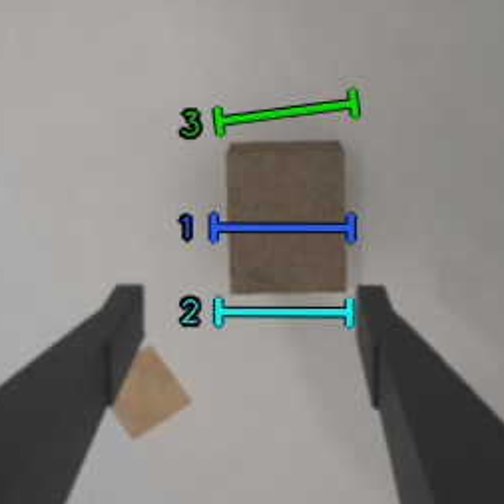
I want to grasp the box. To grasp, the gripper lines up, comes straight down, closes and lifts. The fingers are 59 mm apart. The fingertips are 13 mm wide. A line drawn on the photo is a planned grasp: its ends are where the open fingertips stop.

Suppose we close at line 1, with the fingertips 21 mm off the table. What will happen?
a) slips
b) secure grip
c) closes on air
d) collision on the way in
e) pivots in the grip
b
